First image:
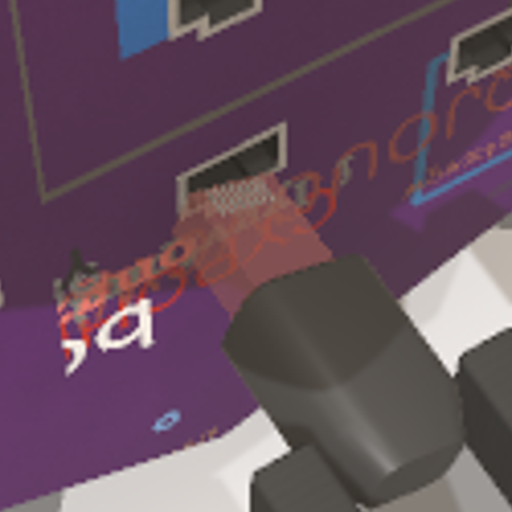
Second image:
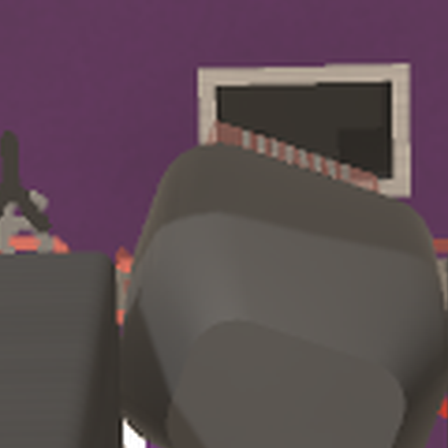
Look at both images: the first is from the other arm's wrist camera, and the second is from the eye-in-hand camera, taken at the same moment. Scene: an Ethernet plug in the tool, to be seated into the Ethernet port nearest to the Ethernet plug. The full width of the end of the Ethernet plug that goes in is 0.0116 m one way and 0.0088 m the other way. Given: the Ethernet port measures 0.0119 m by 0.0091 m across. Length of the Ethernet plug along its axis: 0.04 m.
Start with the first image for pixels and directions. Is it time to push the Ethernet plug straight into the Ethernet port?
No. Tilt the Ethernet plug's tail end 2 deg toward the viewer, pivoting on its tip. Roll it 21 deg anticlockwise, as seen from its tail end. Shift the Ethernet plug 3.0 mm to the right and 3.1 mm toward the viewer. Then push it straight in.
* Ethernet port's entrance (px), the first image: [232, 171]
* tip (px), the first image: [220, 200]
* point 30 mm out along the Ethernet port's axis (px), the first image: [381, 371]
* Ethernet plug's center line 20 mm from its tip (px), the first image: [316, 334]
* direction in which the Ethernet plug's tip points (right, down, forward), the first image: [-0.55, -0.74, 0.38]
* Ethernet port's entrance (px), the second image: [304, 132]
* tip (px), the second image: [279, 190]
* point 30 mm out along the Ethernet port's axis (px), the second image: [313, 259]
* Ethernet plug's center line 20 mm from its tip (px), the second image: [281, 289]
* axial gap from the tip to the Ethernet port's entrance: 0.4 mm
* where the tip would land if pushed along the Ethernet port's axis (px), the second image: [279, 189]
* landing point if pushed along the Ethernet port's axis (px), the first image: [219, 197]
